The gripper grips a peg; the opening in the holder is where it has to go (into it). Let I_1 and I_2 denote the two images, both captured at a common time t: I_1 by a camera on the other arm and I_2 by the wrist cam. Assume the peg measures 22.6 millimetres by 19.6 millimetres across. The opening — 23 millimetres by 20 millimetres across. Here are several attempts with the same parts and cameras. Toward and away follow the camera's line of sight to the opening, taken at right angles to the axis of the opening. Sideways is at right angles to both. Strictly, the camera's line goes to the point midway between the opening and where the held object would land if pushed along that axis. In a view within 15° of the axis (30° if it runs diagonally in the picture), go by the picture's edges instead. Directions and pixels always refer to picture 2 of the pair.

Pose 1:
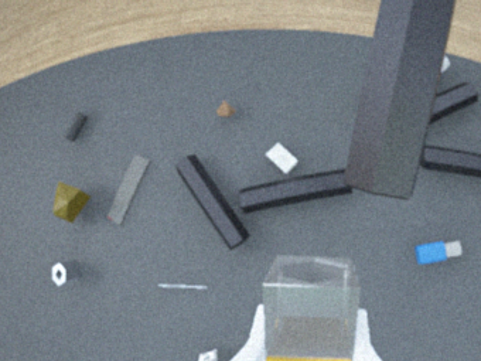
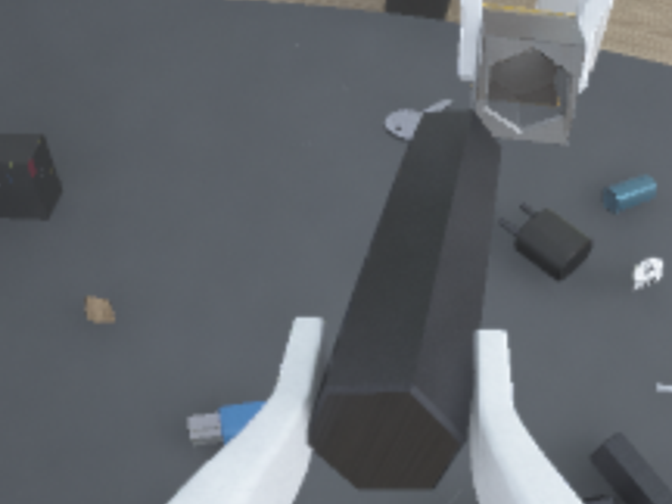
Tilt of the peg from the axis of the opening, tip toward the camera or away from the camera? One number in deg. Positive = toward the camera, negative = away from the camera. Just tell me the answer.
-6
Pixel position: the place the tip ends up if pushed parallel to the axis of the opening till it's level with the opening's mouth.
[454, 103]
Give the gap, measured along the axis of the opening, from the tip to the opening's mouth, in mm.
24.6 mm

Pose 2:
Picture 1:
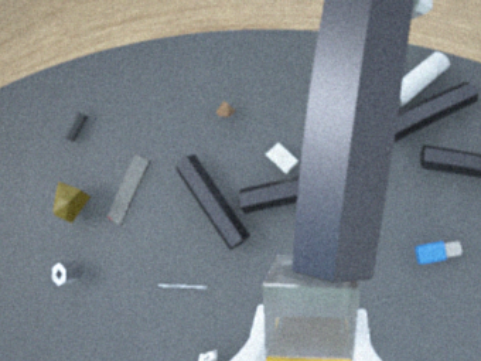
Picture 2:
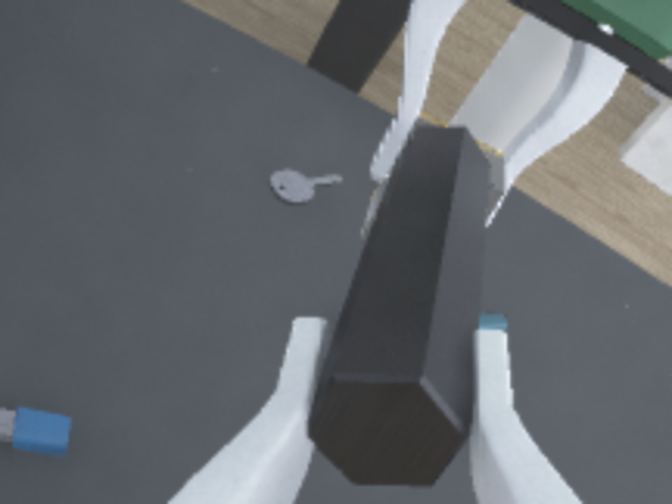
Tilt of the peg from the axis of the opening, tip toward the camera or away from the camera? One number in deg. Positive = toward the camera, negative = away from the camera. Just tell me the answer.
-1
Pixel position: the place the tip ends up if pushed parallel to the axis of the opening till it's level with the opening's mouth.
[443, 155]
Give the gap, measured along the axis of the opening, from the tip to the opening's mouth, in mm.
5.2 mm

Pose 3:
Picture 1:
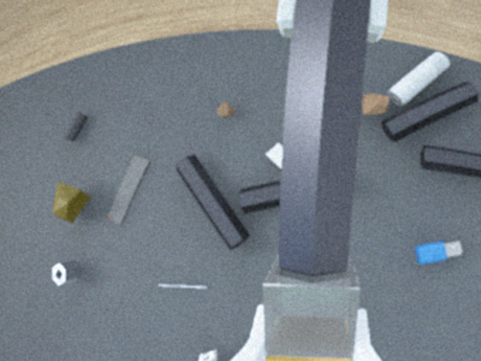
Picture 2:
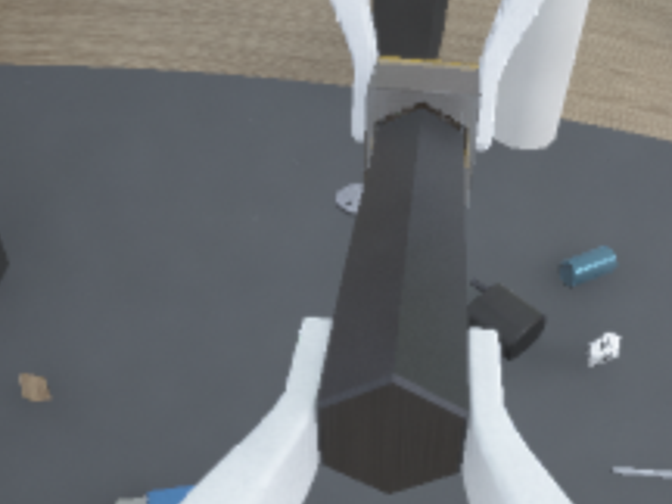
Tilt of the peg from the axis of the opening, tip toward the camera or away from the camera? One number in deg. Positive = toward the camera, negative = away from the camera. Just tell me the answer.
0
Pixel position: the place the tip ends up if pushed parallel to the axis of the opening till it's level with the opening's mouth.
[419, 149]
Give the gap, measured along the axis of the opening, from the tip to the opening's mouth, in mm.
1.2 mm

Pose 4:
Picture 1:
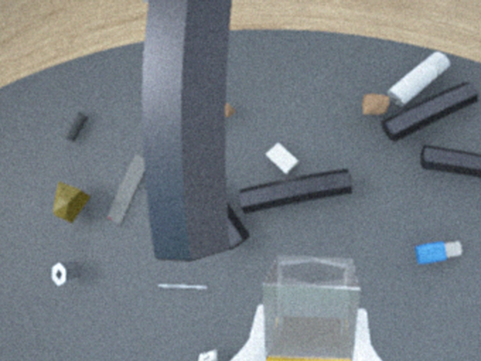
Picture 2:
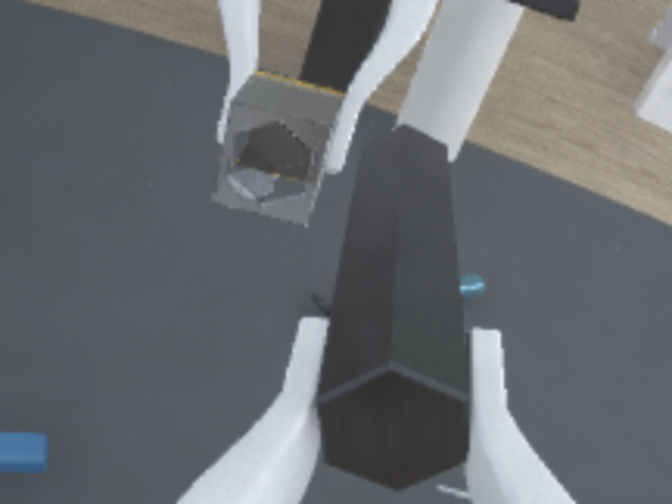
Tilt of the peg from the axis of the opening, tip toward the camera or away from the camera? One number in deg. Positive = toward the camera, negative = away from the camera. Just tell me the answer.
-4
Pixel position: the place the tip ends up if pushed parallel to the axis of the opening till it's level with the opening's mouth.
[407, 151]
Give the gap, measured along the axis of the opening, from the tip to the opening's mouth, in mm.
9.2 mm

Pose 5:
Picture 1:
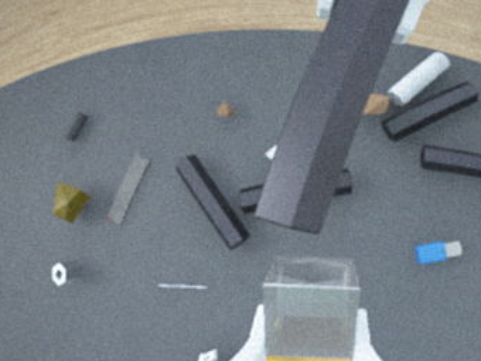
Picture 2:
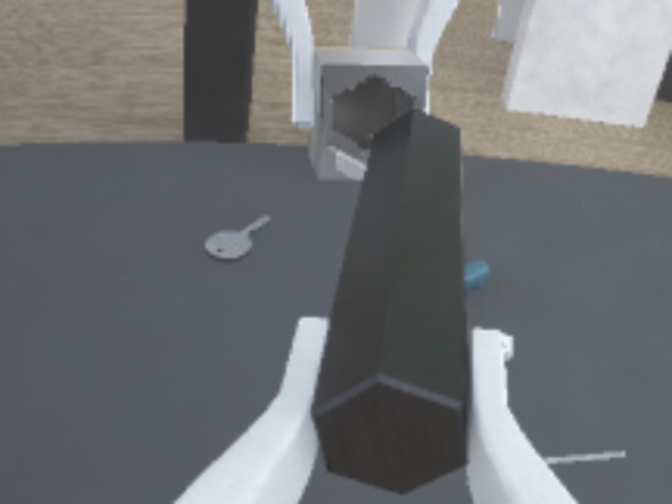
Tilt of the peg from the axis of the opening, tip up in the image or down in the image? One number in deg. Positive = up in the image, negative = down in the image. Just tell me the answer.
+5
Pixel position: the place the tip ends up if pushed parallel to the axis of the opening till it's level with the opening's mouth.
[407, 136]
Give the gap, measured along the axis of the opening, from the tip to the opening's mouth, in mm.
12.9 mm

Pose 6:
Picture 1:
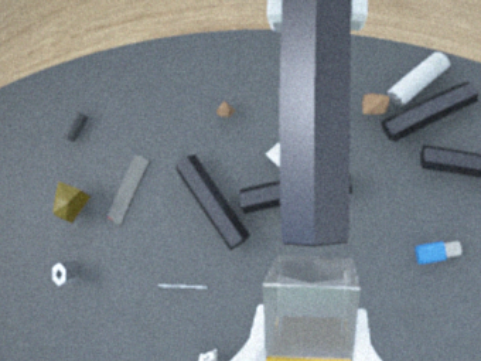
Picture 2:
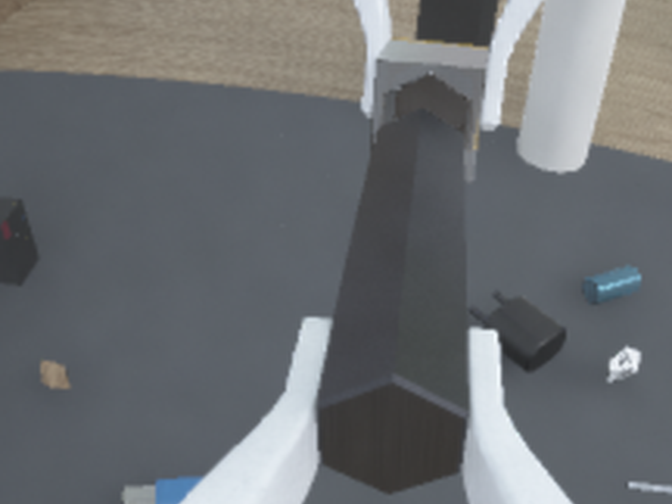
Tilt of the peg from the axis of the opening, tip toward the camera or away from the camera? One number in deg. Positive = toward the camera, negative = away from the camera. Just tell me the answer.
+2
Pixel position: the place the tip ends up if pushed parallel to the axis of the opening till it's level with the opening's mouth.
[422, 140]
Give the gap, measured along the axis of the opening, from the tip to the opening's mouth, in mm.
7.8 mm
